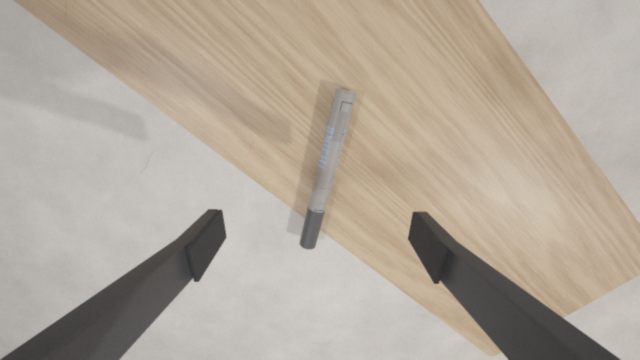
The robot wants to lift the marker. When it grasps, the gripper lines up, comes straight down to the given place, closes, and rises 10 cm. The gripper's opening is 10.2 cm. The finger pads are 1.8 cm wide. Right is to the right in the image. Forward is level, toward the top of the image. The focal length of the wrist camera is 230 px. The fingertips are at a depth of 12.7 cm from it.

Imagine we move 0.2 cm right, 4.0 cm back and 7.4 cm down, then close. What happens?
It's held firmly, and lifts cleanly.

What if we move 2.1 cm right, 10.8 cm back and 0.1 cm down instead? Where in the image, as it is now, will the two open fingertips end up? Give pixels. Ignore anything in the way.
(276, 350) and (416, 351)

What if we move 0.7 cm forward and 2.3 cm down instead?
(237, 194) and (398, 196)

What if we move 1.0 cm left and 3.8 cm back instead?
(218, 277) and (384, 279)

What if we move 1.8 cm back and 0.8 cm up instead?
(224, 259) and (410, 261)
